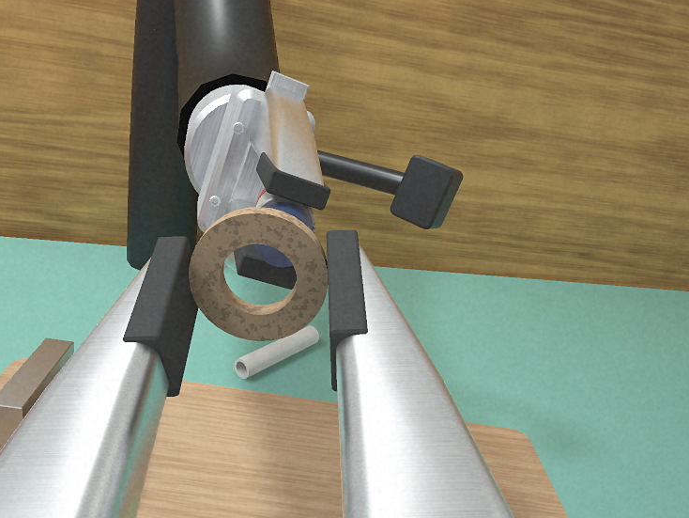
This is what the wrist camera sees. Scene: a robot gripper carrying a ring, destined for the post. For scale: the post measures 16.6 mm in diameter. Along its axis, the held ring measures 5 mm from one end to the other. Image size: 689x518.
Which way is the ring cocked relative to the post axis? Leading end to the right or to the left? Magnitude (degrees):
Right, 2°
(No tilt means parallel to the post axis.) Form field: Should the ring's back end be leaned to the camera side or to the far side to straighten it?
The back end should be leaned 5° to the camera side.
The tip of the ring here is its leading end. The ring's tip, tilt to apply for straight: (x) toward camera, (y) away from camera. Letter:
y
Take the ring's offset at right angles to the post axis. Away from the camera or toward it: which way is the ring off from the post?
away
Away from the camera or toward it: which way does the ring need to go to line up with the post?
toward
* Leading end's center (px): (260,271)
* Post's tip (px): (282,240)
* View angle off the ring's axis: 24°
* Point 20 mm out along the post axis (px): (281,260)
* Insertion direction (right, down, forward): [-0.04, -0.32, 0.95]
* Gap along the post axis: 28 mm
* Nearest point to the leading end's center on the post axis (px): (280,270)
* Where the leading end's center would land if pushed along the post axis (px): (266,240)
